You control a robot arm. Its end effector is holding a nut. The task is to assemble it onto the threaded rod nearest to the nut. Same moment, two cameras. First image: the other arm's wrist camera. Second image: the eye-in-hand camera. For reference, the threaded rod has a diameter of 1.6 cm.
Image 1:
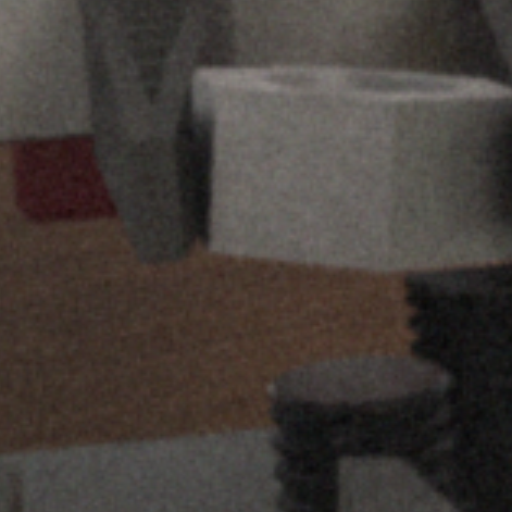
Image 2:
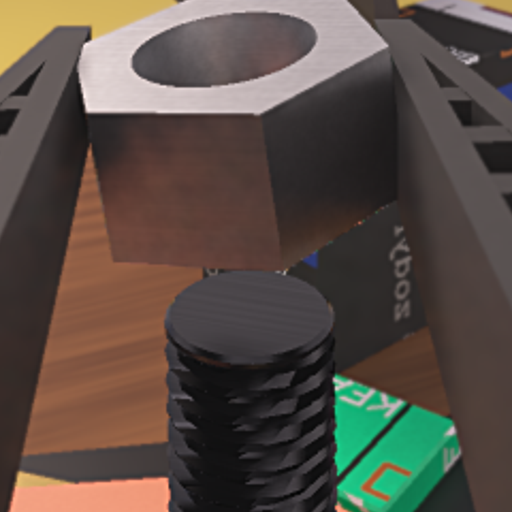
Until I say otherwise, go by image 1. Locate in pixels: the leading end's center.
[348, 243]
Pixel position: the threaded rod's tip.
[357, 378]
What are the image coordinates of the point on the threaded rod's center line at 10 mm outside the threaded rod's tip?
[348, 262]
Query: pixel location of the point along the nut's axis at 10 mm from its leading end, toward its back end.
[354, 125]
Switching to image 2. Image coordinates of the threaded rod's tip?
[249, 310]
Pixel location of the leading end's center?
[245, 189]
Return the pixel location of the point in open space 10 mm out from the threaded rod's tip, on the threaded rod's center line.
[247, 206]
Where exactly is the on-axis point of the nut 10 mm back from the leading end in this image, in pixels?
[229, 85]
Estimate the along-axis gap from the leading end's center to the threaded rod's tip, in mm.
12 mm
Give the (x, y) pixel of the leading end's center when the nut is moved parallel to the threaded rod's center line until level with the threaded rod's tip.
[247, 310]
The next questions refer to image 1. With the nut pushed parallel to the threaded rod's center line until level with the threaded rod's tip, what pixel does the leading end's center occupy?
[359, 378]
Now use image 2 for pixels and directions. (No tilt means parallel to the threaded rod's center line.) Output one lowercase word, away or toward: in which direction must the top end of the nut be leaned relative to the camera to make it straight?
away
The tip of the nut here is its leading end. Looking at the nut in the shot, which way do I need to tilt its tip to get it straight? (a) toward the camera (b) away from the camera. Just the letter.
a
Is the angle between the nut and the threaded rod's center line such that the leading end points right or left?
right
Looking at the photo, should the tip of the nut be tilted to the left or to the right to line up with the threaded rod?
To the left.
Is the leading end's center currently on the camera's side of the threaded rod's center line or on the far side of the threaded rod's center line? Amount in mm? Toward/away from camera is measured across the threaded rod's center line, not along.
0 mm
